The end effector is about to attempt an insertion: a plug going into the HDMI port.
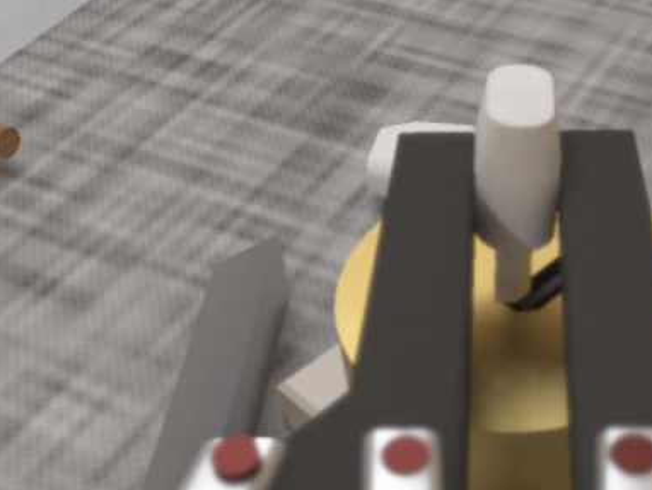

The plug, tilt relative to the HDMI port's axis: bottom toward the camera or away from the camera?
toward
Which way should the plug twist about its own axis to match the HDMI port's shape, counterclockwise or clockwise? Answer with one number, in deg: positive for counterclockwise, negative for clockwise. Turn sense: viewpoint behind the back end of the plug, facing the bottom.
-44
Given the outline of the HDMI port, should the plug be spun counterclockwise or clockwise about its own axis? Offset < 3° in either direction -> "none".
clockwise
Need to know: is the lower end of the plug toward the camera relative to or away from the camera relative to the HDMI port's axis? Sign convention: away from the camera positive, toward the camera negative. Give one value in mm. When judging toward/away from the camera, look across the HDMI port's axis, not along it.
-2.5
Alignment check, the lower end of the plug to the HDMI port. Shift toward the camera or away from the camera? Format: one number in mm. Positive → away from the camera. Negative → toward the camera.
2.5
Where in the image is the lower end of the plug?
(511, 267)
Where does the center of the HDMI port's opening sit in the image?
(551, 280)
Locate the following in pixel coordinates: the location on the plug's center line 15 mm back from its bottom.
(516, 173)
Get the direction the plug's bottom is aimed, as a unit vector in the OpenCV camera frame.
[-0.03, 0.81, 0.58]
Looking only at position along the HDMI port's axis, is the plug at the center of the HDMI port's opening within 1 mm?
no
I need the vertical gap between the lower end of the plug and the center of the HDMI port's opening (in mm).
5.0
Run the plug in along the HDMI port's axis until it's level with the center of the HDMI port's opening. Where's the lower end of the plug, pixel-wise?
(513, 295)
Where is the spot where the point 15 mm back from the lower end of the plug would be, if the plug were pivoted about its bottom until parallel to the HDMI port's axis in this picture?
(507, 177)
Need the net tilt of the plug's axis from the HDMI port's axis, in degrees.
5
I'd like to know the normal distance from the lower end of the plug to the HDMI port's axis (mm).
5.6
